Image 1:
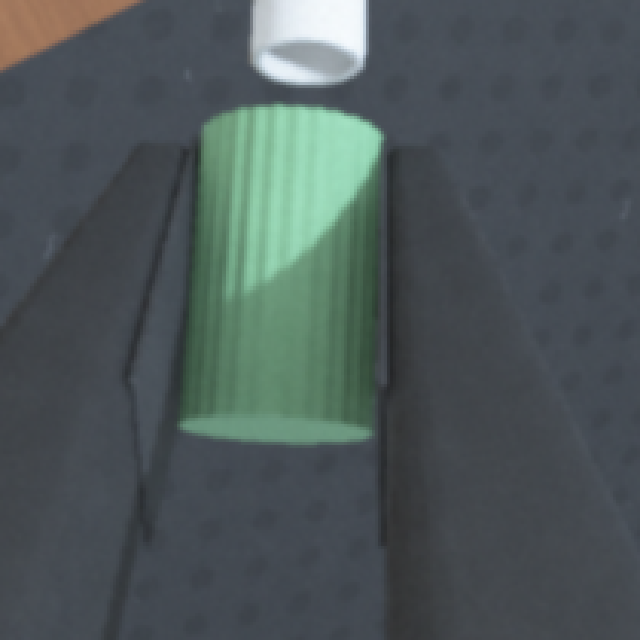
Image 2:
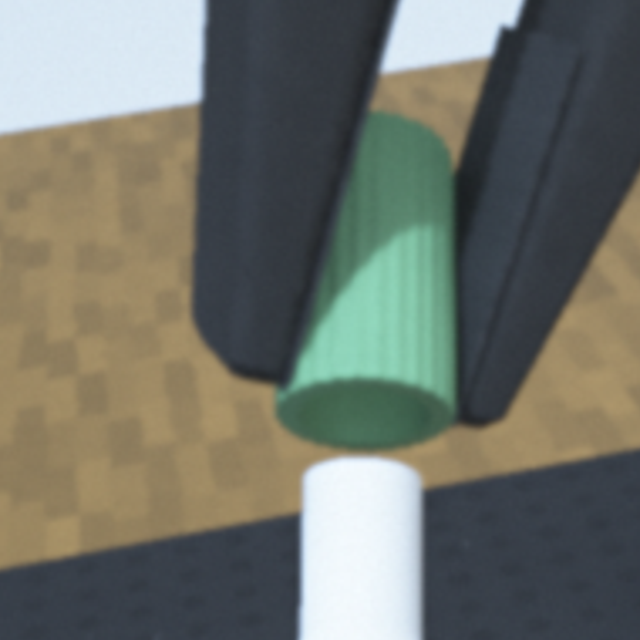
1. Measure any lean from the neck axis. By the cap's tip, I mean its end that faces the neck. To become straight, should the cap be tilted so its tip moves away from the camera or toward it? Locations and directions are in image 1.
It should be tilted so its tip moves away from the camera.
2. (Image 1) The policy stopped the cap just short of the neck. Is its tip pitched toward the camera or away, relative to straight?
Its tip is pitched toward the camera.
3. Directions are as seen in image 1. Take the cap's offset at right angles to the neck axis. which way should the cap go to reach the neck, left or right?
right
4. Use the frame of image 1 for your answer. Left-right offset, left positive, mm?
1.0 mm
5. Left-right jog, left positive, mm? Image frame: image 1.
-1.0 mm
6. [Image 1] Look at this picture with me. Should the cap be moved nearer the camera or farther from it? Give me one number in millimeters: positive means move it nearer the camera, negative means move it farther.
+2.1 mm
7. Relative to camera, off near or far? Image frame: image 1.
Far
